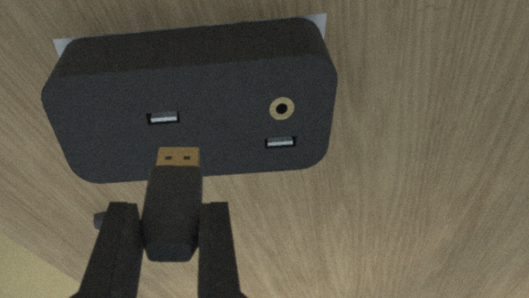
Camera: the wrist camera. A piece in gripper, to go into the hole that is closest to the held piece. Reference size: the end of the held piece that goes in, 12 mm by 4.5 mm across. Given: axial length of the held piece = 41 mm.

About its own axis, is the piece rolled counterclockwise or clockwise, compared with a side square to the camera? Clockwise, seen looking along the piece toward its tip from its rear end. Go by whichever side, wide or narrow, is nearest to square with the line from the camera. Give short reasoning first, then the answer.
Across its tip, its midline runs from (159, 153) to (199, 153)
Square to the camera, that would run from (159, 150) to (199, 155)
So it's rolled about 9° counterclockwise
Final answer: counterclockwise

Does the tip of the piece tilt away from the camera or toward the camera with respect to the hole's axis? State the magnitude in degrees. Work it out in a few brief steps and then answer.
Tip at (179, 153)
30 mm back along its center line: (172, 221)
If it were straight, that would be at (172, 223)
The difference has a component of 1.9 px toward the camera
At about 2.77 px/mm, that's 1.9 / 2.77 = 0.7 mm
Its rear end leans asin(0.7 / 30) = 1° that way, so its tip points away from the camera
Final answer: 1 degree away

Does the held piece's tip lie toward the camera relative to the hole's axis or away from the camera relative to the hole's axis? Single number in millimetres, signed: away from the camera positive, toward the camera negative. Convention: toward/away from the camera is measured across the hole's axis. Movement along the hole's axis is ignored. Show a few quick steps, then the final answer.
Tip at (179, 153), hole at (163, 118)
Gap along the axis ≈ 35.1 mm
Pushed straight in, it lands at (185, 94)
Its miss has a component of 27.4 px toward the camera
Scale that way ≈ 2.49 px/mm
Offset = 27.4 / 2.49 = 11.0 mm
Final answer: -11.0

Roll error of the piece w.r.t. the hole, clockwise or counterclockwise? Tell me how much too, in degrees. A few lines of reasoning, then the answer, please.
Across its tip, its midline runs from (159, 153) to (199, 153)
Matched to the hole, that would run from (159, 154) to (199, 151)
So it's rolled about 5° clockwise
Final answer: 5 degrees clockwise
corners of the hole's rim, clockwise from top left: (145, 113), (178, 110), (180, 122), (148, 125)
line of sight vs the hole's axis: 32 degrees
